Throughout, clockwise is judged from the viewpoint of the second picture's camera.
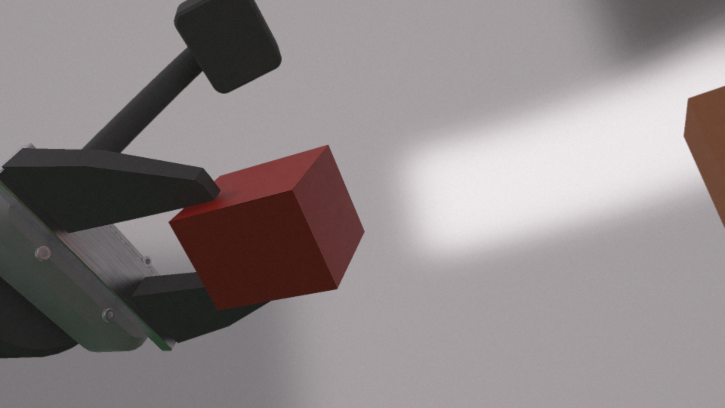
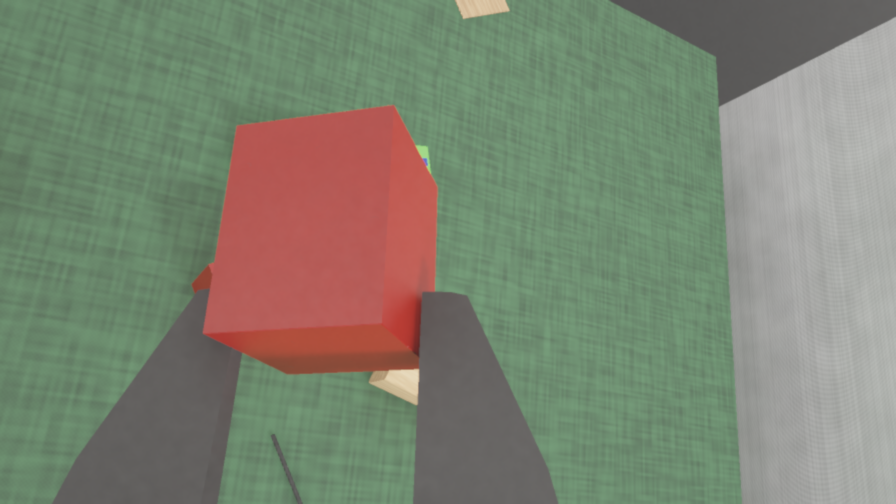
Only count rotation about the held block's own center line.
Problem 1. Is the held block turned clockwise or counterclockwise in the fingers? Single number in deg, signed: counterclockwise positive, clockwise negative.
14
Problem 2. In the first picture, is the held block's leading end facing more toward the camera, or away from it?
Toward
